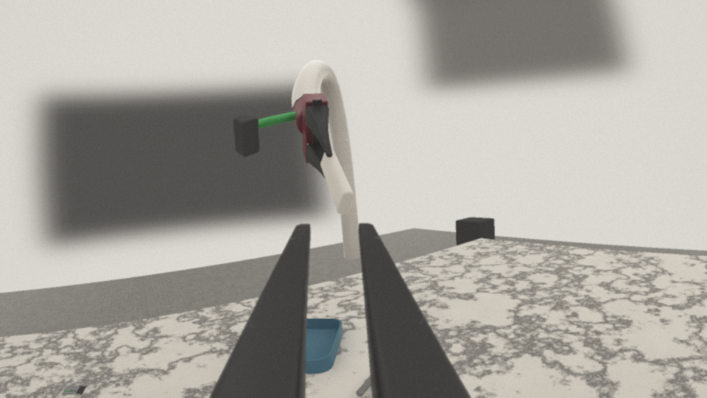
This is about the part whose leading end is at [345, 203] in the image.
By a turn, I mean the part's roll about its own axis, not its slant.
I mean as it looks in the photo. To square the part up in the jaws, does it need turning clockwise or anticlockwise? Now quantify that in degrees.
18° anticlockwise
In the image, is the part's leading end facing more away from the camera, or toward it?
toward
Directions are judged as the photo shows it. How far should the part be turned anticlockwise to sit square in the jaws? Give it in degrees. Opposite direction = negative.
18
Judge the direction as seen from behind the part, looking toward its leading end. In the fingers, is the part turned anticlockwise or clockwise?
anticlockwise
